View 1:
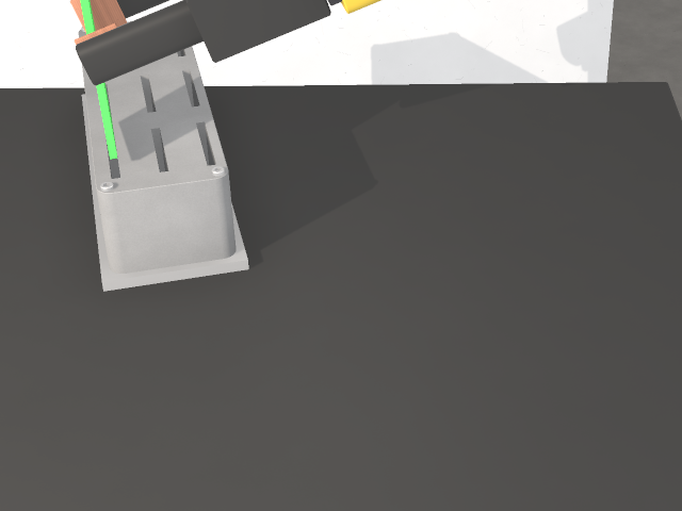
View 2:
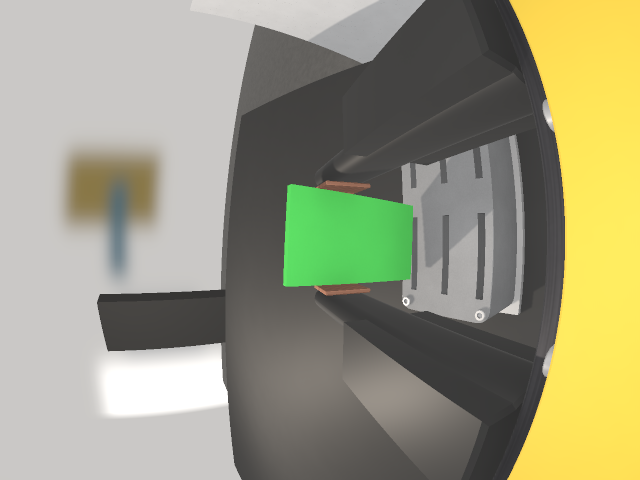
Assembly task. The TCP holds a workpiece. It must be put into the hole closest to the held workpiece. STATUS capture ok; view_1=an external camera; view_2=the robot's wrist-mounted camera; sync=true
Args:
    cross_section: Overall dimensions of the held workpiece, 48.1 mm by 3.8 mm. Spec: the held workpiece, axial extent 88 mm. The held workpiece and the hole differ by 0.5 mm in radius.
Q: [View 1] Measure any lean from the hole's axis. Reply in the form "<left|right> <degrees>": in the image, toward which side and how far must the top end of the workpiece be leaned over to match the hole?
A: right 1.6
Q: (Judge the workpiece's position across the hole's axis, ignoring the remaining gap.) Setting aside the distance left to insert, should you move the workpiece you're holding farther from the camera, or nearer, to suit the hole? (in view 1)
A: Nearer
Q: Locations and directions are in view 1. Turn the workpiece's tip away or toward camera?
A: away
